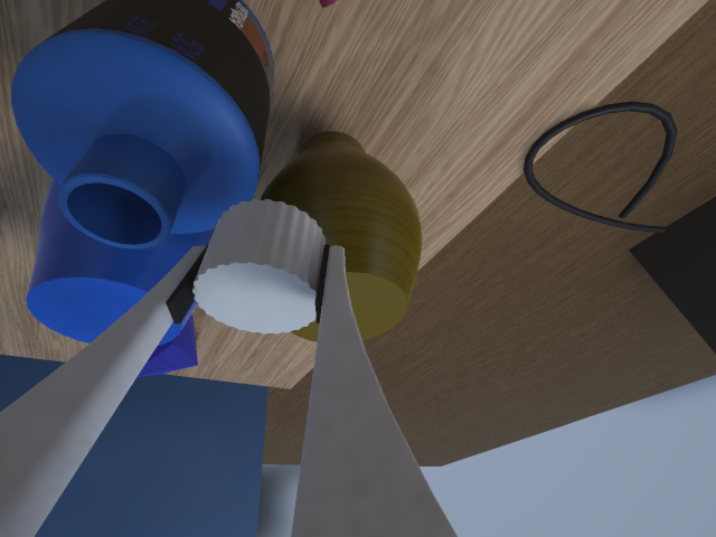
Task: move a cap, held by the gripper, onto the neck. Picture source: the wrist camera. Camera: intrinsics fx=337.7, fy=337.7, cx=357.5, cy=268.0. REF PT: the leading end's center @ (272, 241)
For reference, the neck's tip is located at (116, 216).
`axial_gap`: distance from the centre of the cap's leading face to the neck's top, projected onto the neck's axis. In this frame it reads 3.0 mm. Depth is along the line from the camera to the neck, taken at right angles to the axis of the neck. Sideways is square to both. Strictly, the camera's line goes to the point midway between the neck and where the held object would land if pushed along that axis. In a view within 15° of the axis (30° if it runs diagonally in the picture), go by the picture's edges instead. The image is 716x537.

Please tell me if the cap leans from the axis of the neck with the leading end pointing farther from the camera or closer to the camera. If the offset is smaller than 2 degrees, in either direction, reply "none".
closer
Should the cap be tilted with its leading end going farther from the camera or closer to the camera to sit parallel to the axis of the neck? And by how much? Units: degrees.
farther, 3 degrees
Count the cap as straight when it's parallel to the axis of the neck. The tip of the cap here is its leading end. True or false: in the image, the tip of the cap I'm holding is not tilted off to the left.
True
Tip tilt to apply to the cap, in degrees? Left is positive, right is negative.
+5°
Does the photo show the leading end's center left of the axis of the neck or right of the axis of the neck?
right
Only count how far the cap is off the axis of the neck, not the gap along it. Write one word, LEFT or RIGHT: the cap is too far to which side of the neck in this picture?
RIGHT
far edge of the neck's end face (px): (114, 246)
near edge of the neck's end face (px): (119, 181)
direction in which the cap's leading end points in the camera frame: [0.00, -0.77, 0.64]
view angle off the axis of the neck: 48 degrees
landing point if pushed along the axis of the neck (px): (273, 234)
